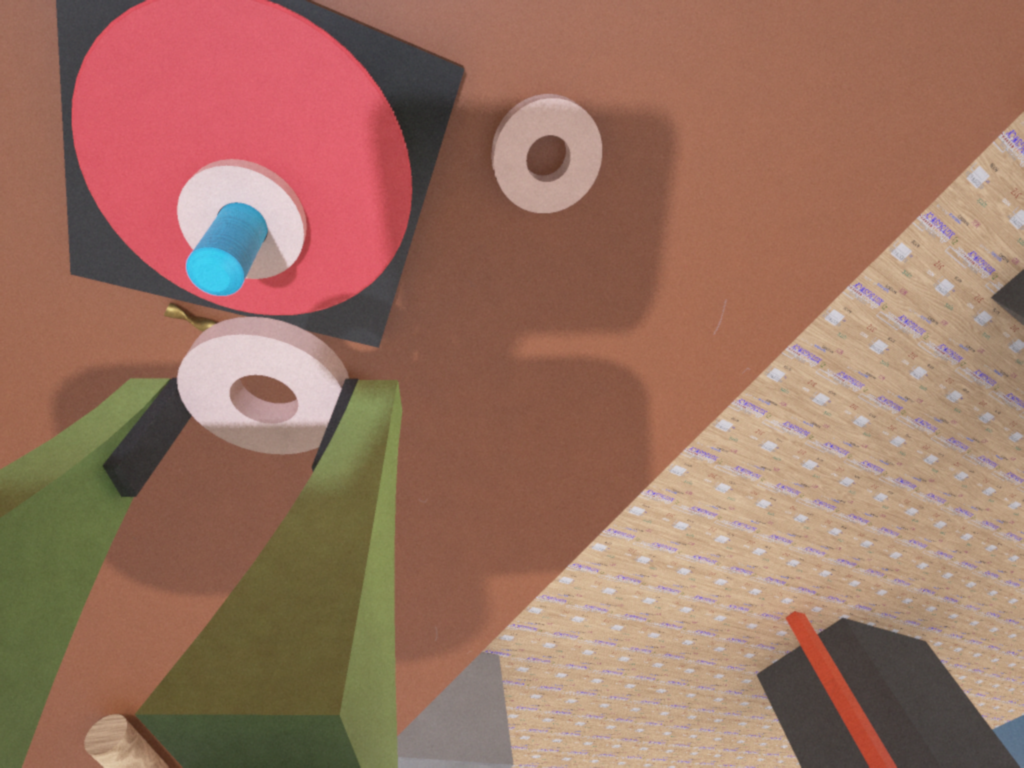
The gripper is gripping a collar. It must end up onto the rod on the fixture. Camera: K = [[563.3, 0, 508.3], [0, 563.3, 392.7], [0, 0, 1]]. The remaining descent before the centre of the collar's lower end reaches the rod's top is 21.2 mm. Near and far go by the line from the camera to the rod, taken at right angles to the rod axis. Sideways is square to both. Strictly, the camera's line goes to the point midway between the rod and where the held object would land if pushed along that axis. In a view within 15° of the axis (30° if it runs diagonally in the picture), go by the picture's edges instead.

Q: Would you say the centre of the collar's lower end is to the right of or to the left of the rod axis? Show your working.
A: Leading end at (272, 380), rod at (212, 277)
Gap along the axis ≈ 21.2 mm
Pushed straight on, it lands at (293, 312)
Its miss has a component of 87.9 px to the right
Scale that way ≈ 6.14 px/mm
Offset = 87.9 / 6.14 = 14.3 mm
So: Right
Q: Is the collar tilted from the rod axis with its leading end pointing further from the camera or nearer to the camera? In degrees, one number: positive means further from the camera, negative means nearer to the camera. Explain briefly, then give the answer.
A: If it were straight, the collar would be seen about 38° from end-on
It's seen about 44° from end-on
Its rear end leans 44 - 38 = 6° further from the camera, so its leading end points nearer to the camera
So: -6
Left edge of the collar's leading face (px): (192, 347)
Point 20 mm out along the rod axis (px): (176, 339)
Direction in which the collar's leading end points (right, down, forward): [-0.04, -0.66, 0.75]
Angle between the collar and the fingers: 4°
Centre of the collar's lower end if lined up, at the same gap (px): (174, 343)
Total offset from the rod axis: 14.3 mm
